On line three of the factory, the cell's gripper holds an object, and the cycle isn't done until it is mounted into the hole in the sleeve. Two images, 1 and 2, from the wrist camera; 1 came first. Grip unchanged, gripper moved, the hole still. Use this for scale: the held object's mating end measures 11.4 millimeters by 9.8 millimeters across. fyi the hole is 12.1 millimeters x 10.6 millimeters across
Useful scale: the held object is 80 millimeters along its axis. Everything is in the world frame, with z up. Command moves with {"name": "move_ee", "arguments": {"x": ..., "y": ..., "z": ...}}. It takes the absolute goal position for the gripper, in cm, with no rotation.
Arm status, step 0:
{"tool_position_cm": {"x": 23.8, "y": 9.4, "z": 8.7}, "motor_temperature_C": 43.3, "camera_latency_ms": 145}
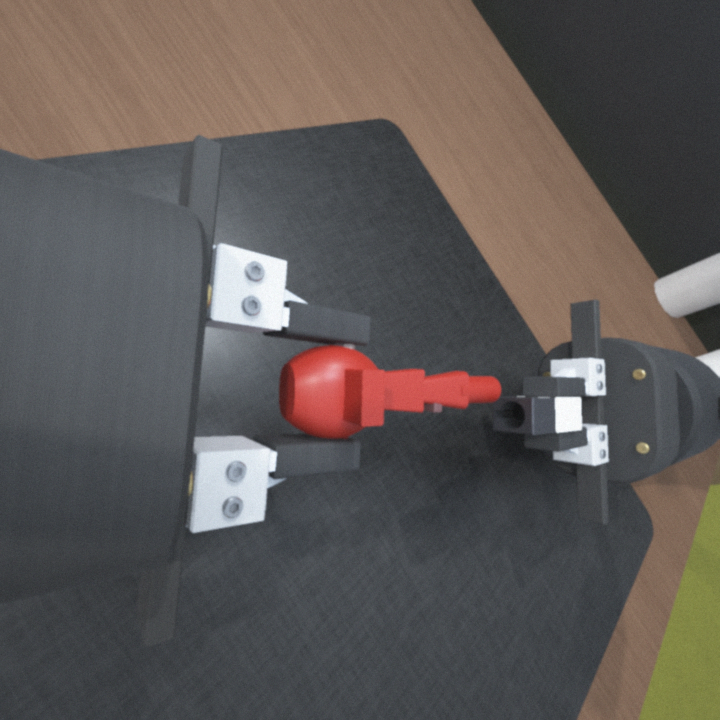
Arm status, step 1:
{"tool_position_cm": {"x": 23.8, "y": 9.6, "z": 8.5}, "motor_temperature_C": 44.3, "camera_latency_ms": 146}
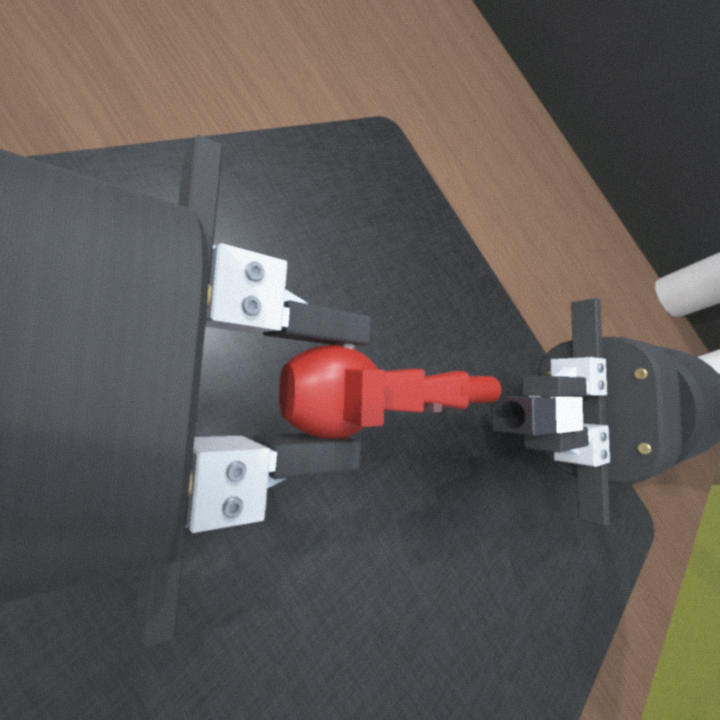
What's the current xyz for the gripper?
{"x": 23.8, "y": 9.6, "z": 8.5}
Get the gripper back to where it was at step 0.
{"name": "move_ee", "arguments": {"x": 23.8, "y": 9.4, "z": 8.7}}
